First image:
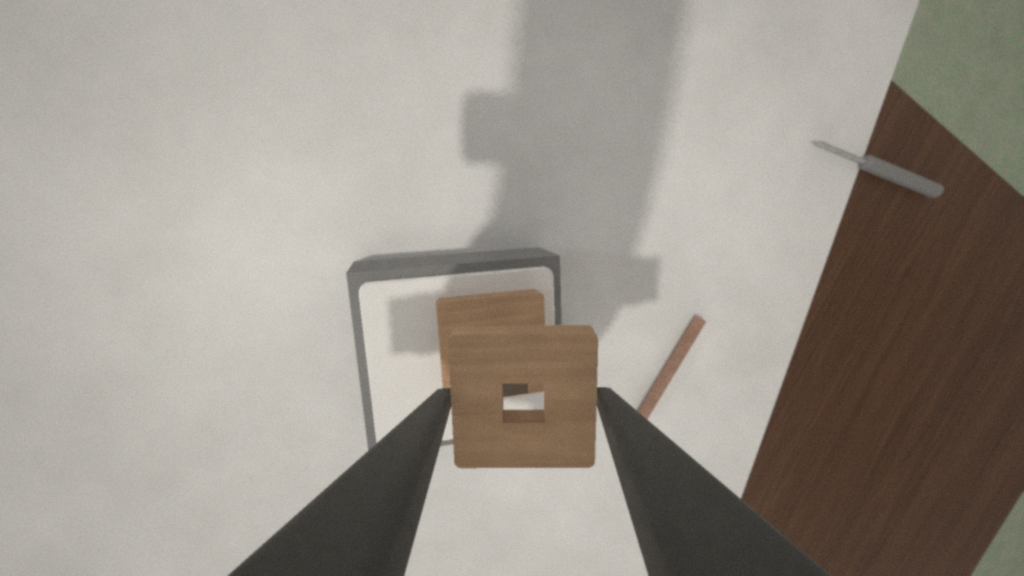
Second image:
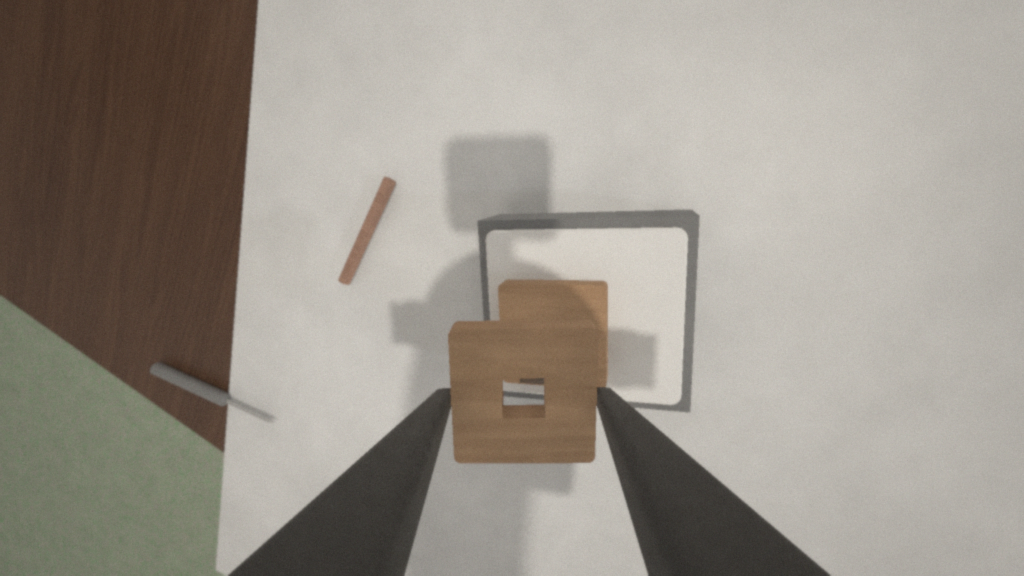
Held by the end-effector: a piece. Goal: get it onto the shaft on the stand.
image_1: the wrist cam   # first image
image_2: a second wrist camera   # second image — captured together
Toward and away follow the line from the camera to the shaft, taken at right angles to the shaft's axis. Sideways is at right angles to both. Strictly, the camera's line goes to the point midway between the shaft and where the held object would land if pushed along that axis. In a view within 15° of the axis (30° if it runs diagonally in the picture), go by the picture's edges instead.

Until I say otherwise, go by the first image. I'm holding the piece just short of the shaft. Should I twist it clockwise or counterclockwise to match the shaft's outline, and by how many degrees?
Counterclockwise, 2 degrees.
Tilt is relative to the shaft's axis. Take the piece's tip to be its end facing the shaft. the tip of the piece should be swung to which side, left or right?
left
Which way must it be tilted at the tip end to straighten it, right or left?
left
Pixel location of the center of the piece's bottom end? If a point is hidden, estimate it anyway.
x=523, y=390
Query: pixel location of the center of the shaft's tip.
x=514, y=382
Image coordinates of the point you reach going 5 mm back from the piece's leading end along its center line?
x=523, y=397
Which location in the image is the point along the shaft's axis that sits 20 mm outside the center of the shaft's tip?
x=530, y=408
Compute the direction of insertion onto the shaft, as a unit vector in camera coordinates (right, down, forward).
[-0.23, -0.20, 0.95]
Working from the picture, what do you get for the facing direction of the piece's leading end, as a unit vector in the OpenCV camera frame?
[0.02, -0.22, 0.97]
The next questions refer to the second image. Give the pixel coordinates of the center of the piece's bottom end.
x=523, y=386
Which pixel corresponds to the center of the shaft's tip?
x=531, y=371
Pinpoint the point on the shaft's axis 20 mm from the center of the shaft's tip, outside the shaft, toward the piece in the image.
x=516, y=398
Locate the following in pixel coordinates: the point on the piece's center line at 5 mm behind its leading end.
x=523, y=392
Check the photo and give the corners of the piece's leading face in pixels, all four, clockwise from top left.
x=451, y=320, x=594, y=319, x=591, y=447, x=457, y=447
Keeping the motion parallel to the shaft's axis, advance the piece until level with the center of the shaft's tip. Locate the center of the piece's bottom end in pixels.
x=530, y=374
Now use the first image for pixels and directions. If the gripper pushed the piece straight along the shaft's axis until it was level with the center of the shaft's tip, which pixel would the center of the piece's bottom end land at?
x=516, y=379
